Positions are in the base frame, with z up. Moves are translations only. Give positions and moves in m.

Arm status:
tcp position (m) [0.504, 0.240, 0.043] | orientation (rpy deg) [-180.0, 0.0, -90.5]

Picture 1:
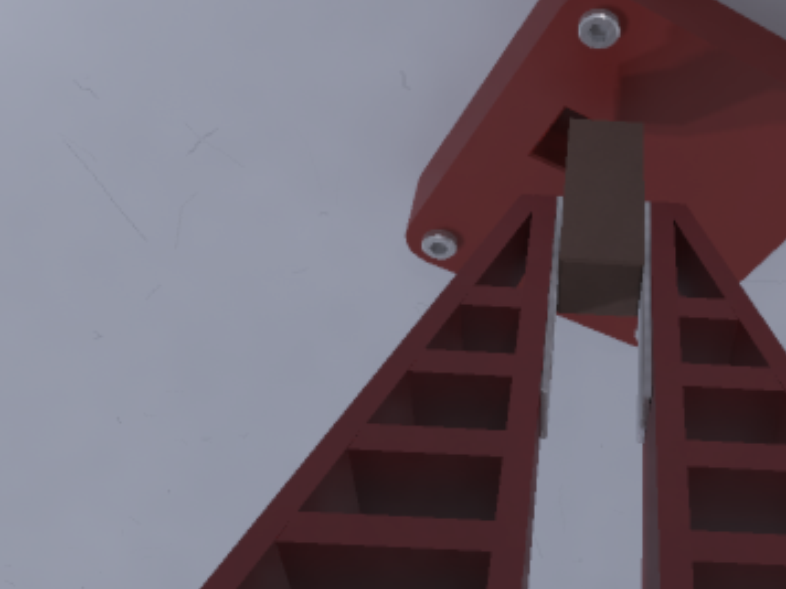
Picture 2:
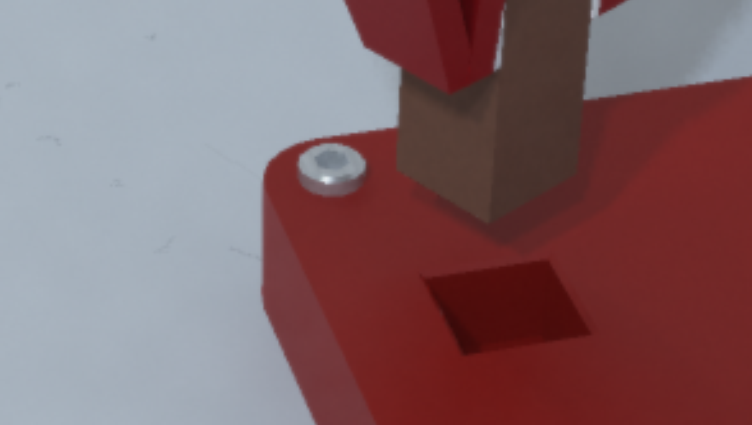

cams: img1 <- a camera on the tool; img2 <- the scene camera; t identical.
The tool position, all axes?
[0.504, 0.240, 0.043]

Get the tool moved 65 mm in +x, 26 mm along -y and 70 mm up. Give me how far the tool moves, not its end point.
[0.065, -0.026, 0.070]
